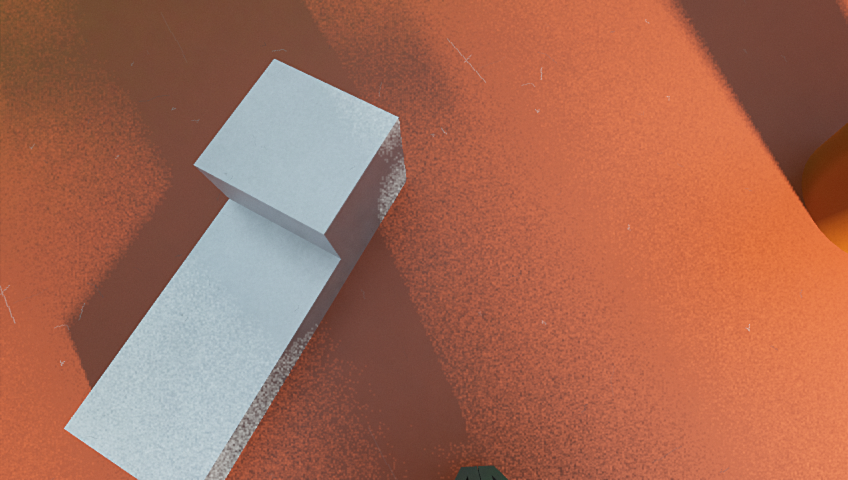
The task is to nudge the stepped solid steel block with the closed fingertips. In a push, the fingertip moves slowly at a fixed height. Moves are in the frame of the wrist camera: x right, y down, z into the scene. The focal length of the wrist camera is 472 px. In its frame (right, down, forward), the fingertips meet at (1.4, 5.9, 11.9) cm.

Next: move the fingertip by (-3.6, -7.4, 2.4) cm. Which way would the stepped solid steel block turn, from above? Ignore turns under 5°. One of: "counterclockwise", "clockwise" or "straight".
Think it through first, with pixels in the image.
The push goes from (477, 475) to (350, 192).
In the image, it goes mostly up.
The center of mass is at (273, 250). Projected to the push's height, it's at (280, 256).
The push's line passes right of the center of mass.
Pushing up, right of the center of mass, turns it counterclockwise.
Answer: counterclockwise

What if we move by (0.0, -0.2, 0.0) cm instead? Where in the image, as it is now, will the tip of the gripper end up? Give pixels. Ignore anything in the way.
(477, 468)
